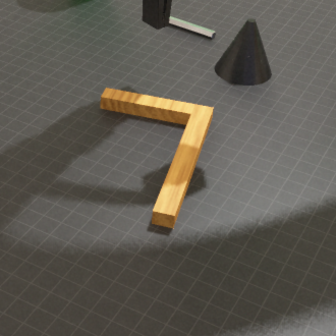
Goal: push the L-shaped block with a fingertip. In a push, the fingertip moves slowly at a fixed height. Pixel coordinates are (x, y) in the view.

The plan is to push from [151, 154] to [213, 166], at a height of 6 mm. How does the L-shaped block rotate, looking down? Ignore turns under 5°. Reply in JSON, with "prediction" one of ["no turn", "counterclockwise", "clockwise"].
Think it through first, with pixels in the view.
In the view, it goes mostly right.
The center of mass is at [171, 140].
The push's line passes below the center of mass.
Pushing right, below the center of mass, turns it counterclockwise.
Answer: {"prediction": "counterclockwise"}
